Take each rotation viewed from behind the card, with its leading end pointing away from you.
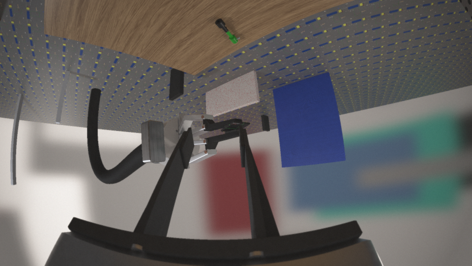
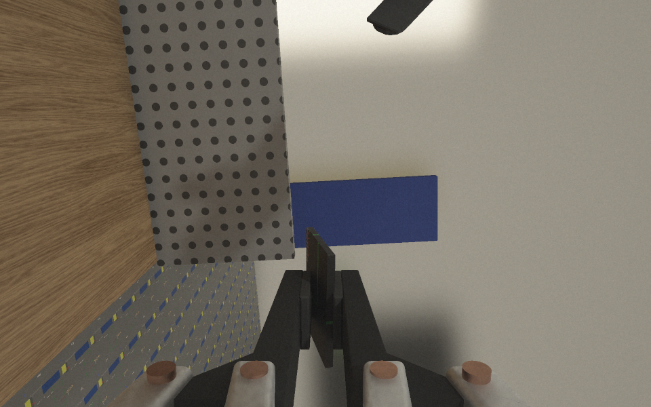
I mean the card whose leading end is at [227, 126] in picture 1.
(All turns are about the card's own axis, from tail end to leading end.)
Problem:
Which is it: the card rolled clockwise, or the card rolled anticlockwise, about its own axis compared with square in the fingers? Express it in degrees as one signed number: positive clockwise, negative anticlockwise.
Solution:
15.0
